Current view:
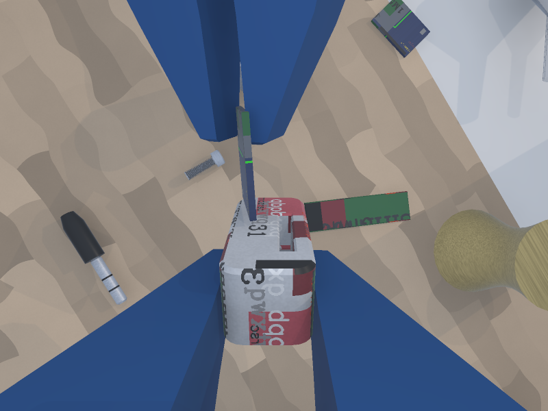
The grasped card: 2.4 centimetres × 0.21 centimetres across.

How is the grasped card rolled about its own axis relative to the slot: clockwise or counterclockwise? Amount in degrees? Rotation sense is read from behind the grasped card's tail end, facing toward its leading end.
10 deg counterclockwise
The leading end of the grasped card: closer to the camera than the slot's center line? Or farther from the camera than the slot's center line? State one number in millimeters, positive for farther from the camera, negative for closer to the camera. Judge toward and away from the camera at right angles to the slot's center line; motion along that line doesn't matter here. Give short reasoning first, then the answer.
Leading end at (249, 207), slot at (285, 229)
Gap along the axis ≈ 2.1 mm
Pushed straight in, it lands at (249, 213)
Its miss has a component of 16.8 px farther from the camera
Scale that way ≈ 1.23 px/mm
Offset = 16.8 / 1.23 = 13.7 mm
Answer: +13.7
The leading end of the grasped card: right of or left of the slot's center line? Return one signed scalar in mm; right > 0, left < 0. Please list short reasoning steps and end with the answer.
Leading end at (249, 207), slot at (285, 229)
Gap along the axis ≈ 2.1 mm
Pushed straight in, it lands at (249, 213)
Its miss has a component of 36.4 px left
Scale that way ≈ 3.15 px/mm
Offset = 36.4 / 3.15 = 11.6 mm
Answer: -11.6
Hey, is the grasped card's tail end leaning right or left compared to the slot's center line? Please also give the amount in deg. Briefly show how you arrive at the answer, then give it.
Leading end at (249, 207)
30 mm back along its center line: (241, 115)
If it were straight, that would be at (246, 115)
The difference has a component of 4.4 px left
At about 3.31 px/mm, that's 4.4 / 3.31 = 1.3 mm
Its tail end leans asin(1.3 / 30) = 2° that way, so its leading end points right
Answer: 2 deg left
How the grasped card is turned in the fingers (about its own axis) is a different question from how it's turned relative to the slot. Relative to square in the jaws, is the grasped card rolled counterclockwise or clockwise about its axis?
counterclockwise
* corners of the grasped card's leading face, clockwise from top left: (242, 197), (248, 196), (256, 220), (249, 221)
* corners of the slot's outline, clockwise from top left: (279, 213), (291, 213), (294, 250), (279, 250)
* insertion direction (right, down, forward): [0.00, 0.93, 0.36]
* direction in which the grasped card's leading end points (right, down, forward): [0.05, 0.93, 0.35]
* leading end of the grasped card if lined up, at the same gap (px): (286, 223)
